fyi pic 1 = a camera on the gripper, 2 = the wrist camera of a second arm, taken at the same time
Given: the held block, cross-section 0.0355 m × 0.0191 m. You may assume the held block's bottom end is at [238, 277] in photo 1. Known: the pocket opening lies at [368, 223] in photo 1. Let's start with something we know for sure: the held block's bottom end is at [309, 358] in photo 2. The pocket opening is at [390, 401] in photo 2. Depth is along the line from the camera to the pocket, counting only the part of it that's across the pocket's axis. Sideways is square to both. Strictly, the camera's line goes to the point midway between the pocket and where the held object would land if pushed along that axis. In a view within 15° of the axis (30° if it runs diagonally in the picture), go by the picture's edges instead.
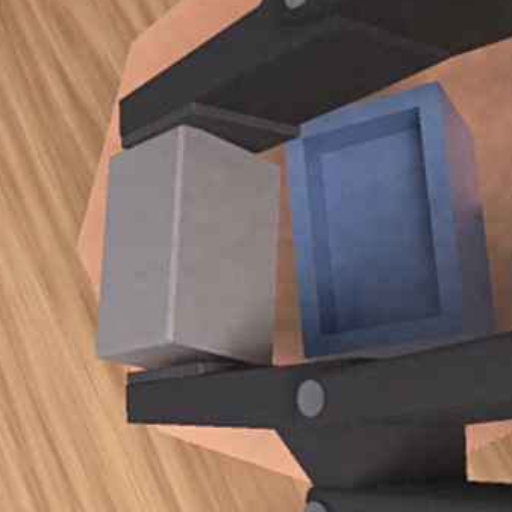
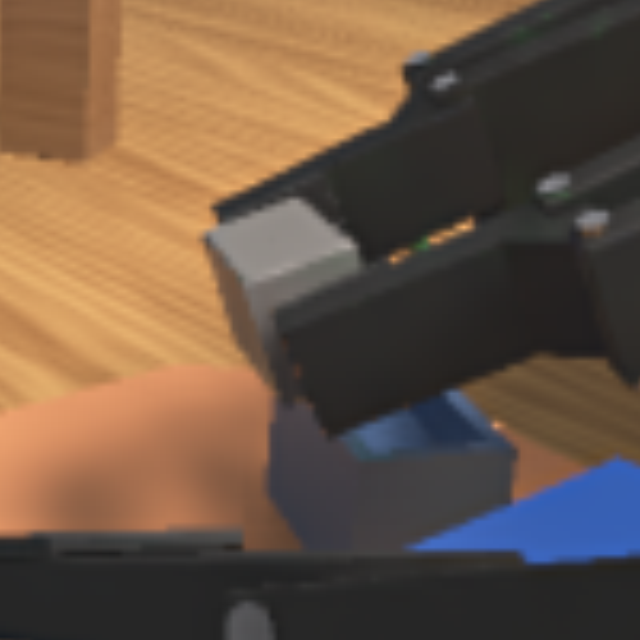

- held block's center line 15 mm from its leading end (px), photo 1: [175, 255]
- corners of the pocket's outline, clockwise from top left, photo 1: [302, 138], [418, 105], [441, 316], [320, 336]
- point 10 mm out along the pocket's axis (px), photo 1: [350, 209]
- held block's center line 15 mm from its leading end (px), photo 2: [286, 281]
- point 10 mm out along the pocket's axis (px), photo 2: [395, 352]
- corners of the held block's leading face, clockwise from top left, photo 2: [240, 346], [331, 313], [386, 371], [285, 407]
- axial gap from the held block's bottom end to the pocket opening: 14.1 mm
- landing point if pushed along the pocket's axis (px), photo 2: [303, 430]
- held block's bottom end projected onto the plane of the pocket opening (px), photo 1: [270, 291]

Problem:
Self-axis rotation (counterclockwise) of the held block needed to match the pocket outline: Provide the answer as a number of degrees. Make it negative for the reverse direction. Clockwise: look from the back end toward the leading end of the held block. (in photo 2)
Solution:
4

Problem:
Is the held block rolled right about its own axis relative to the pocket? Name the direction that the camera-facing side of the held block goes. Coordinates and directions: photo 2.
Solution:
no

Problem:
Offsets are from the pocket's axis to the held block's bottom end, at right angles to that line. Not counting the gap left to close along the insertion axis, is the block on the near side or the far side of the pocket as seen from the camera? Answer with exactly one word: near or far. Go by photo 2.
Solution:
near

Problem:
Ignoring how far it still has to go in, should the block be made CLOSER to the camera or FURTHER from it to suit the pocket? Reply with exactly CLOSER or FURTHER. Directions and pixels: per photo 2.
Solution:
FURTHER

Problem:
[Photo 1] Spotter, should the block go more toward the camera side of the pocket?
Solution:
Yes

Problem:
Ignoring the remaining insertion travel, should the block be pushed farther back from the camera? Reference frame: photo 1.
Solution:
No.

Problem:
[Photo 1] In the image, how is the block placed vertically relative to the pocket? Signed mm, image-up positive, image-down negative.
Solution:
-19.6 mm

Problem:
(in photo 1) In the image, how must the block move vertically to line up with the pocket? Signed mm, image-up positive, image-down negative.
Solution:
+19.6 mm
